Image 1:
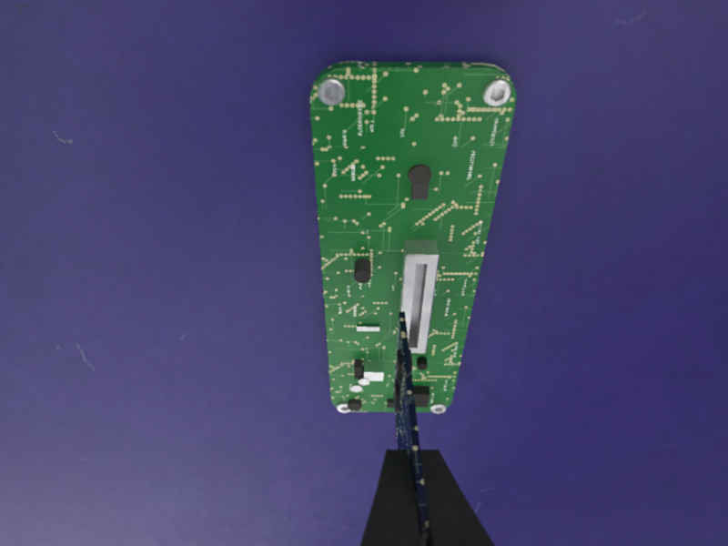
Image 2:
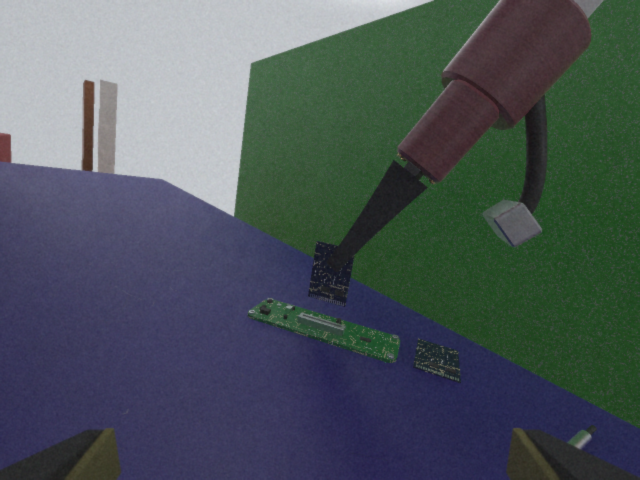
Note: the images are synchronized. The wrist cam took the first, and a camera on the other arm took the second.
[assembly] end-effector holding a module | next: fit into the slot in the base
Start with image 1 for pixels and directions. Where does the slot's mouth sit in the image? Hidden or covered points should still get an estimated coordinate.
[416, 309]
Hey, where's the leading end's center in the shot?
[398, 354]
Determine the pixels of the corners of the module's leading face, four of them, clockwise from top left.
[398, 311], [404, 311], [398, 390], [393, 390]
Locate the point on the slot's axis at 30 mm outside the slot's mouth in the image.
[423, 388]
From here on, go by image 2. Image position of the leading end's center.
[326, 301]
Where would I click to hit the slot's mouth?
[321, 320]
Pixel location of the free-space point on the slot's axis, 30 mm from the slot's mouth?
[326, 291]
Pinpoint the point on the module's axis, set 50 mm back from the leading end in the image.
[334, 253]
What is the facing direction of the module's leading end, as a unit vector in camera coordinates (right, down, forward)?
[-0.15, 0.96, 0.24]
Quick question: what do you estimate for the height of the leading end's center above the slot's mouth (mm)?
17.8 mm
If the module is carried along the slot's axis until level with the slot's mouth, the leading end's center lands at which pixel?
[323, 318]
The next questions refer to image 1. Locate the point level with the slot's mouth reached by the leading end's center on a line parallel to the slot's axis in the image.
[396, 310]
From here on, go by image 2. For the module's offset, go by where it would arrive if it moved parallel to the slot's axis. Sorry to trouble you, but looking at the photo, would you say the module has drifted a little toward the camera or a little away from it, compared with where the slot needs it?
away
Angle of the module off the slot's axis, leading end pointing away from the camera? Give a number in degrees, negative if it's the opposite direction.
2
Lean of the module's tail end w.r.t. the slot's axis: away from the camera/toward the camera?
toward
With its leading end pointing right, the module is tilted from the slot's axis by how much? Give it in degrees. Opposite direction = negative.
1
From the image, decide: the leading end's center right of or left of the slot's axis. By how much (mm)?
right, 1.2 mm
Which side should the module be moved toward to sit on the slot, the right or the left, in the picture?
left
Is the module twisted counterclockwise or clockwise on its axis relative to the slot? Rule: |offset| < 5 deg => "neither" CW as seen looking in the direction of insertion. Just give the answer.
neither
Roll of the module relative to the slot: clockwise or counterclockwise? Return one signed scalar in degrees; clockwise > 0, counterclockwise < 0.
0
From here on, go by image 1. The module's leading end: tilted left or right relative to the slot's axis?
left
